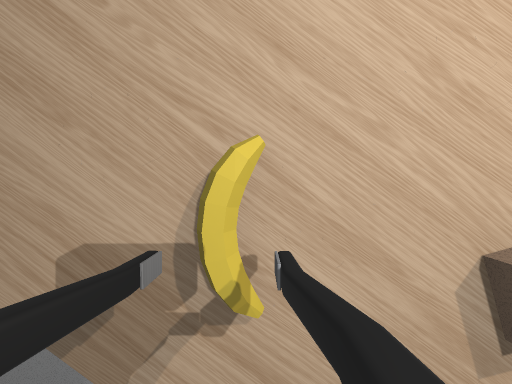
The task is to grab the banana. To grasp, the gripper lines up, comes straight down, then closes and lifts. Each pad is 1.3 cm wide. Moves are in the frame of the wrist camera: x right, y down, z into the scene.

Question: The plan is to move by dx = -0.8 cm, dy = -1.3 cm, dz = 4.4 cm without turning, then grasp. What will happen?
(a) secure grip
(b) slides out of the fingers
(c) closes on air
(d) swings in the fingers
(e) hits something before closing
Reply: a

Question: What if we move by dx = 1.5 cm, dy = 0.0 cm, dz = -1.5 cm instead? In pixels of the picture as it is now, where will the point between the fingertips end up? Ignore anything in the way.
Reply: (240, 271)

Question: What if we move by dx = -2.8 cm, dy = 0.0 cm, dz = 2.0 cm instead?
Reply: (183, 252)

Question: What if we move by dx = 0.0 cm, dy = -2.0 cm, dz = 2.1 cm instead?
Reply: (223, 223)

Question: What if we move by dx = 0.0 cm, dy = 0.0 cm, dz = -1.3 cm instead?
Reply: (213, 270)
